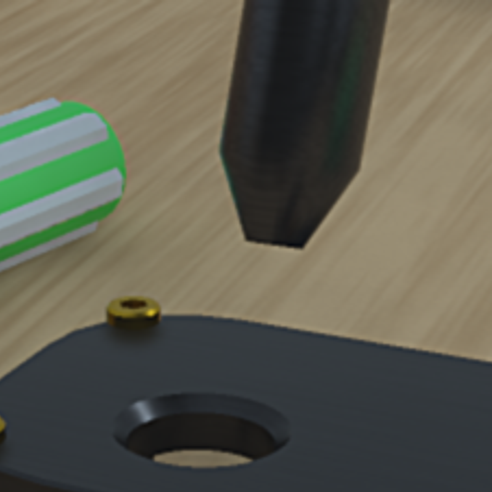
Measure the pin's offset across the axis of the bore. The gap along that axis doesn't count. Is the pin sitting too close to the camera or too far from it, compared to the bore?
Too far

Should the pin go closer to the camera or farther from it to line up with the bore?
Closer

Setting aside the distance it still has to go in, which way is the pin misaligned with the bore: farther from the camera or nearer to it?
Farther

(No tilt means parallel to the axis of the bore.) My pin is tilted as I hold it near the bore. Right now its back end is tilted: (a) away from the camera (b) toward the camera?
a

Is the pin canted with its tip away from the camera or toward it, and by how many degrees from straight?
Tip toward the camera, 19°

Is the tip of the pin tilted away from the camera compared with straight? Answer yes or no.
no

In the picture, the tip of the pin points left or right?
left

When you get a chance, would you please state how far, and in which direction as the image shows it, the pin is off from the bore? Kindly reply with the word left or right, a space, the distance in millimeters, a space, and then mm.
right 6.3 mm

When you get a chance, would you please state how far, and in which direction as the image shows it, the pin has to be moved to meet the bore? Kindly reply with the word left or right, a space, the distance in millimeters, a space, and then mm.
left 6.3 mm
